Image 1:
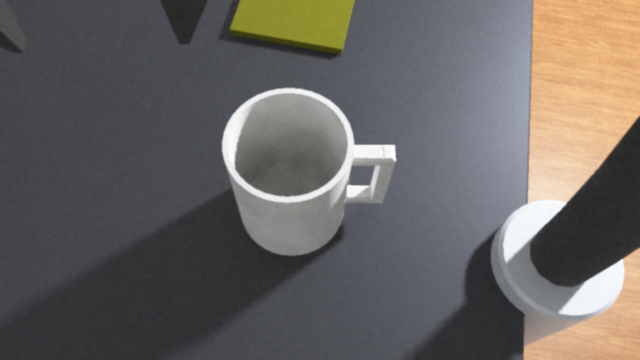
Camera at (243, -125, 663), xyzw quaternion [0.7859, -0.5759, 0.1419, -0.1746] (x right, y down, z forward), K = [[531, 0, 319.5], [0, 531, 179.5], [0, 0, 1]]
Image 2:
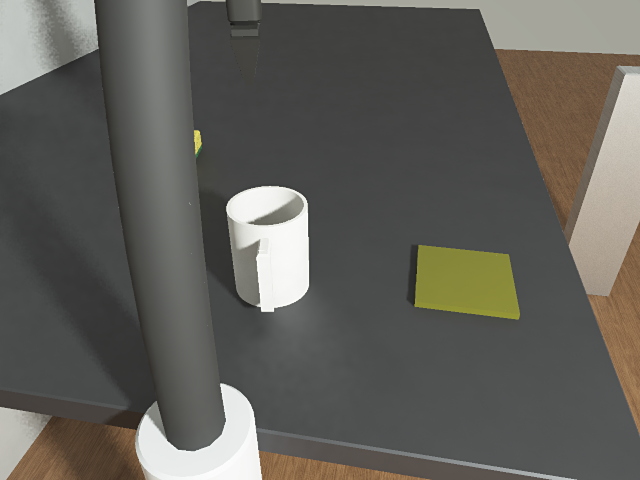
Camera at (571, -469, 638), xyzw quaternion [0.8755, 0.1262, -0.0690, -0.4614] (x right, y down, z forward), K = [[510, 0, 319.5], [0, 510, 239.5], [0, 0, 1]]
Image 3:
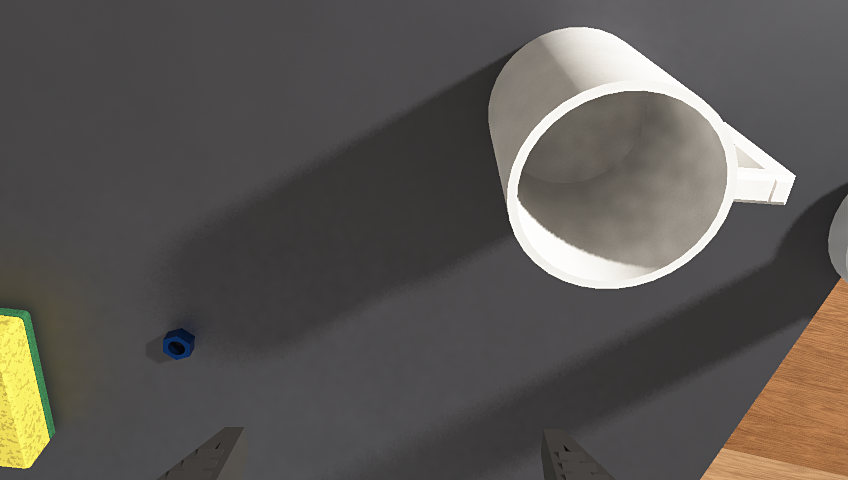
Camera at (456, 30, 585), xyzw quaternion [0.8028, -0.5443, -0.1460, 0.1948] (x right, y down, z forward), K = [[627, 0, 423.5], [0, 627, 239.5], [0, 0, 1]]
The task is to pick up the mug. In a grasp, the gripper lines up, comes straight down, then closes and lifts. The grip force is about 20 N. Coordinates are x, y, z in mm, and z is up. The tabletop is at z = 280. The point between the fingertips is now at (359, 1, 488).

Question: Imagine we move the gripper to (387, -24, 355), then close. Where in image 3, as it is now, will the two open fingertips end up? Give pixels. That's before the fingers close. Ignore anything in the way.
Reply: (421, 151) and (585, 150)

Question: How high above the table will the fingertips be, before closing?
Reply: 75 mm

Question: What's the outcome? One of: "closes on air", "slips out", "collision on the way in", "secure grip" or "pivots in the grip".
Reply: secure grip
